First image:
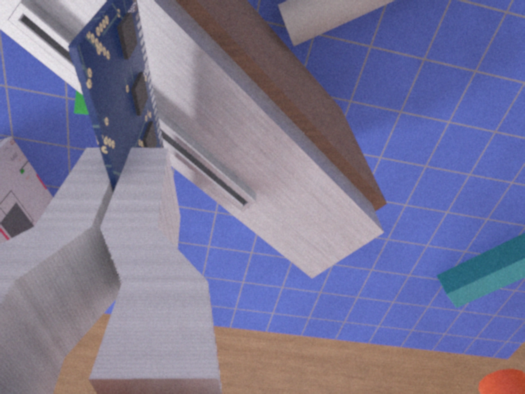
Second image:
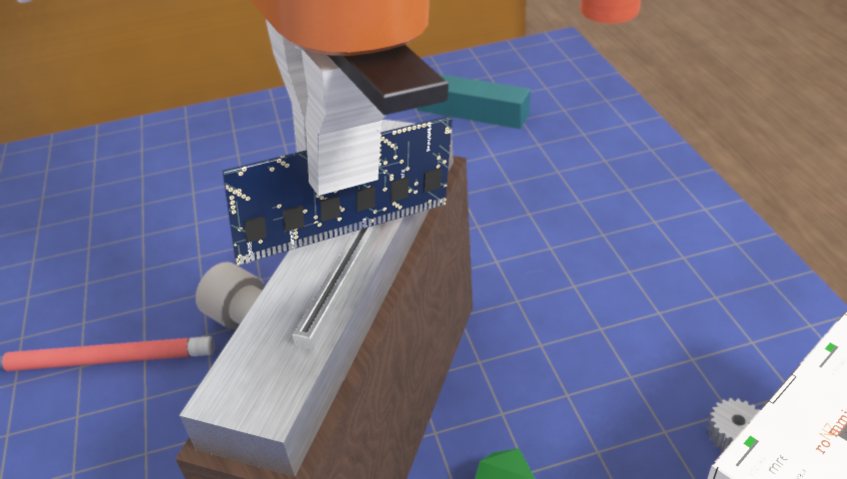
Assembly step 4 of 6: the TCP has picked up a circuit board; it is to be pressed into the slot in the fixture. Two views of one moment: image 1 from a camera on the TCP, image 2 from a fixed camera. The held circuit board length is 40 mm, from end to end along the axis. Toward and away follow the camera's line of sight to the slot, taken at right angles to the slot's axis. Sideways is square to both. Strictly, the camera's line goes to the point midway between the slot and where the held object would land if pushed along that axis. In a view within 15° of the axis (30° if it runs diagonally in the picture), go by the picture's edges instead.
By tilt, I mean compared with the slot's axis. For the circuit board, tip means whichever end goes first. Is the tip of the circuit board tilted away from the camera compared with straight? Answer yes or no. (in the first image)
no
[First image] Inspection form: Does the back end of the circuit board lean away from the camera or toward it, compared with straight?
The back end leans 7° away from the camera.
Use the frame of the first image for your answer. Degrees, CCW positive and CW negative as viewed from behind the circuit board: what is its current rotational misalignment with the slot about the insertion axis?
-43°
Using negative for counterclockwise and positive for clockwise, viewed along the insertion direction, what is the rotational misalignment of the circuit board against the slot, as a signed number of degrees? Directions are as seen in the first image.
+43°
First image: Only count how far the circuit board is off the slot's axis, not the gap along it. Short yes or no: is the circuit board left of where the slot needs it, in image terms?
No
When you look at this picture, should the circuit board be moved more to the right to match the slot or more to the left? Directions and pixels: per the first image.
left
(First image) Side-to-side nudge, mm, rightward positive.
-3.3 mm
